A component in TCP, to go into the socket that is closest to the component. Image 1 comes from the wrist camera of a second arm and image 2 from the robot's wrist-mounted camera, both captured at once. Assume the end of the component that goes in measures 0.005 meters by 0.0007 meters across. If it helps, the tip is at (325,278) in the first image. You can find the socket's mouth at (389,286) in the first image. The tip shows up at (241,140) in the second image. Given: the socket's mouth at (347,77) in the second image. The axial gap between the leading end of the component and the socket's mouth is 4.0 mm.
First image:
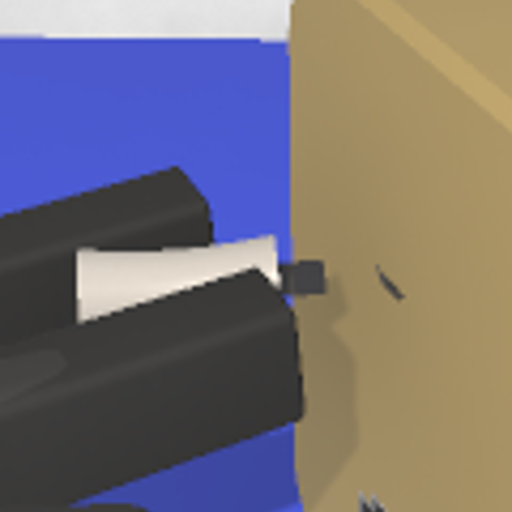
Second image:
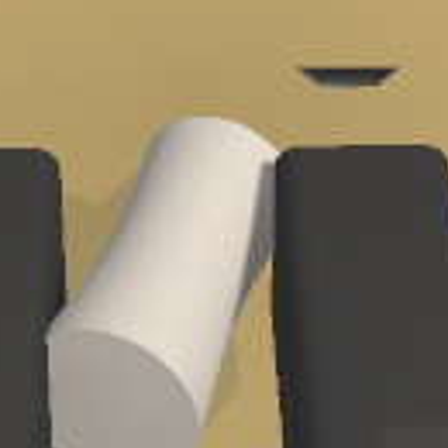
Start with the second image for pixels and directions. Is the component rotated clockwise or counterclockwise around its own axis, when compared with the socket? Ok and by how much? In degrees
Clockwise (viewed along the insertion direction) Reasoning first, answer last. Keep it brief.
Across its tip, its midline runs from (207,126) to (275,154)
Matched to the socket, that would run from (206,133) to (276,146)
So it's rolled about 14° clockwise
So: 14° clockwise

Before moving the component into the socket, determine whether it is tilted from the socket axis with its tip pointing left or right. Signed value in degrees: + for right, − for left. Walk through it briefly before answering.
Tip at (241,140)
20 mm back along its center line: (140,342)
If it were straight, that would be at (259,348)
The difference has a component of 118.3 px left
At about 18.2 px/mm, that's 118.3 / 18.2 = 6.5 mm
Its rear end leans asin(6.5 / 20) = 19° that way, so its tip points right
So: 19

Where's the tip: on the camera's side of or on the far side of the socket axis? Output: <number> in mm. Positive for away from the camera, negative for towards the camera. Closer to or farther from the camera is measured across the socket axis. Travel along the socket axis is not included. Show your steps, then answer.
The second image: tip at (241,140), socket at (347,77)
The first image: tip at (325,278), socket at (389,286)
Let g be the gap along the axis, d the offset away from the second image's camera, and s the offset to the right in the second image
s ≈ -7.5 mm
In the second image it looks 2.7 mm out along the axis: 0.53 g + 0.84 d + 0.05 s = 2.7
In the first image it looks 6.4 mm out along the axis: 0.92 g + 0.18 d - 0.34 s = 6.4
Solving: g = 4.0 mm, d = 1.2 mm
So: 1.2

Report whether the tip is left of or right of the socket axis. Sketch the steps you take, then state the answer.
Tip at (241,140), socket at (347,77)
Gap along the axis ≈ 4.0 mm
Pushed straight in, it lands at (238,106)
Its miss has a component of 112.4 px left
Scale that way ≈ 14.91 px/mm
Offset = 112.4 / 14.91 = 7.5 mm
So: left

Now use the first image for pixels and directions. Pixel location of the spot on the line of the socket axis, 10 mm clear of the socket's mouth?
(301,309)

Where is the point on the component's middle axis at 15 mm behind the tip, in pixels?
(182,290)

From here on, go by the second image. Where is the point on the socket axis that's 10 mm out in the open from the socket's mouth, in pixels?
(365,163)

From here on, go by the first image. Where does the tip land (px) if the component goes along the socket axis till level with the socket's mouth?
(359,269)
